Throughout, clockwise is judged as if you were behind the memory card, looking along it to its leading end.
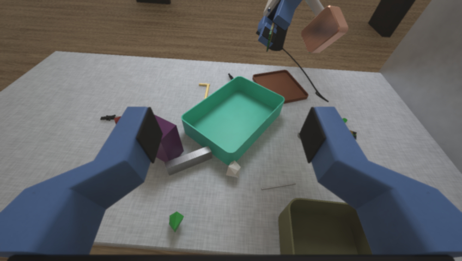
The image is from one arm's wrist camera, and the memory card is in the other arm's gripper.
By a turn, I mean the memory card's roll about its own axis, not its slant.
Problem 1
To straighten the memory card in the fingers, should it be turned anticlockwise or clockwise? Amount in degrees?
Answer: anticlockwise, 28 degrees
